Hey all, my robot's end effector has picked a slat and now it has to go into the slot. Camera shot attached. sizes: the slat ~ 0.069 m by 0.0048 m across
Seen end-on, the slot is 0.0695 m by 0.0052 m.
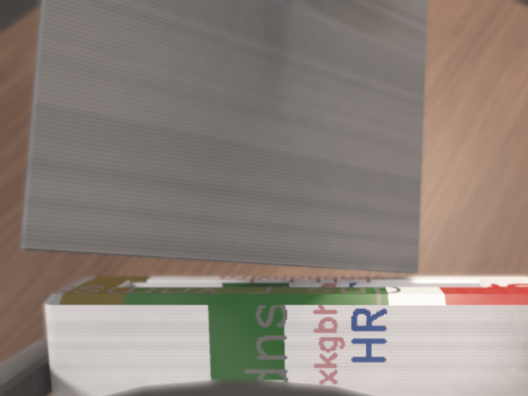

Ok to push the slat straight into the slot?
No. Swing the slat's tail end 4 deg left and 13 deg closer to the camera, pivoting on its leading end. Roll it 36 deg clockwise, as seen from its tail end. Move the slat 0.78 cm right and 1.41 cm farther from the camera. Then slide it straight in.
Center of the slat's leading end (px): (259, 264)
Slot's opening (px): (303, 283)
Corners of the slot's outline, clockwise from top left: (120, 286), (130, 280), (477, 280), (484, 286)
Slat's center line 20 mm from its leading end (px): (265, 145)
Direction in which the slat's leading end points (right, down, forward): [-0.05, 1.00, -0.07]
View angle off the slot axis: 77 deg
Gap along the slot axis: 0.68 cm
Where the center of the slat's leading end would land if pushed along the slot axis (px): (260, 303)
